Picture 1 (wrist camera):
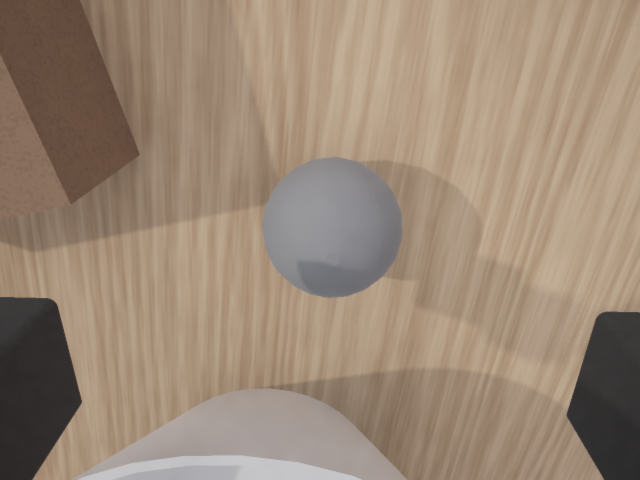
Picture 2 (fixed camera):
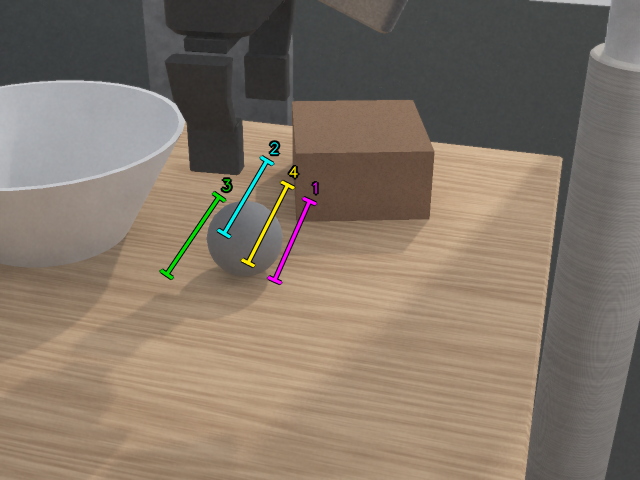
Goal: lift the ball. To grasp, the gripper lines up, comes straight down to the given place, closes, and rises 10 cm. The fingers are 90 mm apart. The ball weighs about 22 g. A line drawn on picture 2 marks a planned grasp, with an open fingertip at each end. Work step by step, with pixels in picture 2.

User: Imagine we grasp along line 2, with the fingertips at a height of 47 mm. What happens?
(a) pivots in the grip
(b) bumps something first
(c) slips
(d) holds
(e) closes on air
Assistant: Open fingertips: (224, 233) and (266, 160)
Way in: clear.
Between the pads: nothing. They close 6 mm short of it.
Answer: e
